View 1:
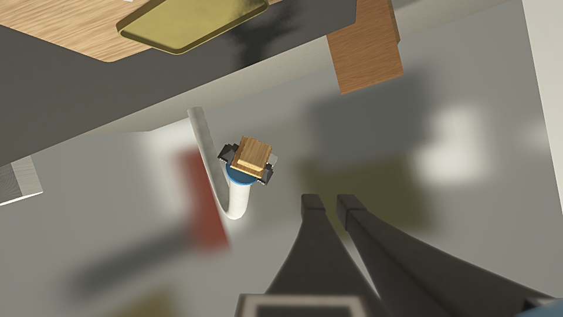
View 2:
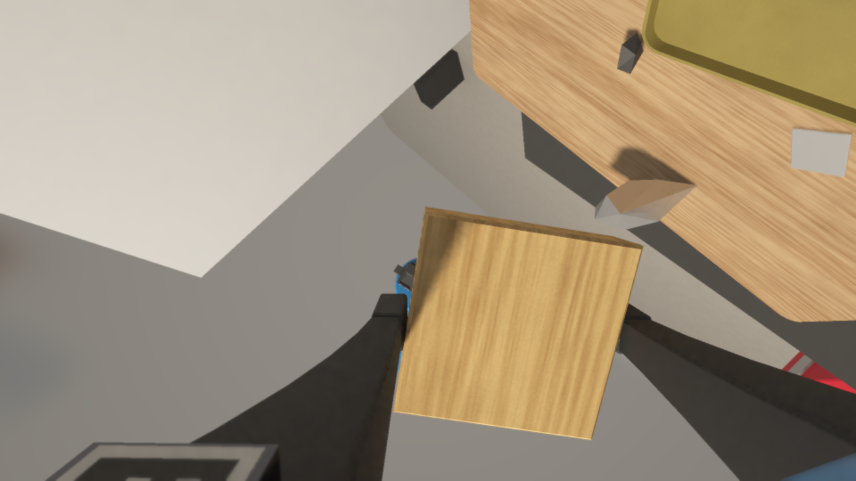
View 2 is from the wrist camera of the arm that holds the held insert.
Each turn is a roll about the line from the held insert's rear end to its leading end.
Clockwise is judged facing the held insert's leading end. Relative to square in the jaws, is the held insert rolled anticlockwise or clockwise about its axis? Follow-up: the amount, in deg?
anticlockwise, 9°
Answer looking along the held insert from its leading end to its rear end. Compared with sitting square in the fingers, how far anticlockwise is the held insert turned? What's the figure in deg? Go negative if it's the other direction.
9
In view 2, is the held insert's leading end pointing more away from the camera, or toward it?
away
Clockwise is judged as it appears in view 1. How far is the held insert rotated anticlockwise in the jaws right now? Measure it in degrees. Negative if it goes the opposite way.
9
